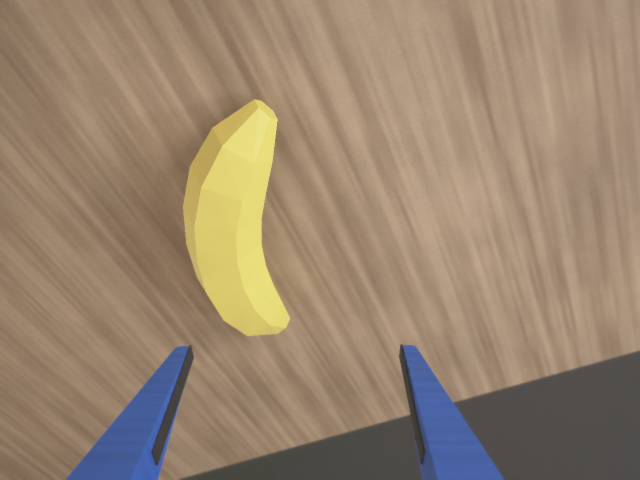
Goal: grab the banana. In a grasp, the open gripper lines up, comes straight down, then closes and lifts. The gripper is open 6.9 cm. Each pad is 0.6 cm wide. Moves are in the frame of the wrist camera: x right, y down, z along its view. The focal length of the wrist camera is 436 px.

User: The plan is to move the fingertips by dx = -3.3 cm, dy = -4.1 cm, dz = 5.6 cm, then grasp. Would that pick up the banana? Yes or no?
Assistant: Yes

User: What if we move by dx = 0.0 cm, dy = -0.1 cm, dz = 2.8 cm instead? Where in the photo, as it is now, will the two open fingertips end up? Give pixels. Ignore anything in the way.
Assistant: (213, 330) and (386, 329)

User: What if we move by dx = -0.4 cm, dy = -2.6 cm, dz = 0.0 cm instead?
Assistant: (180, 273) and (387, 272)

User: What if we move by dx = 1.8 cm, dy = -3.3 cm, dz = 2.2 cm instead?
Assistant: (255, 251) and (435, 249)

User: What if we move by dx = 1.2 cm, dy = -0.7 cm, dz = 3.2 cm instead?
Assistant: (244, 315) and (414, 314)

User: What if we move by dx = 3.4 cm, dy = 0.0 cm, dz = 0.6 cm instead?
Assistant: (295, 347) and (494, 345)

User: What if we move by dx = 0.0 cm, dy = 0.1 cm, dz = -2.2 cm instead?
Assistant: (170, 374) and (413, 373)
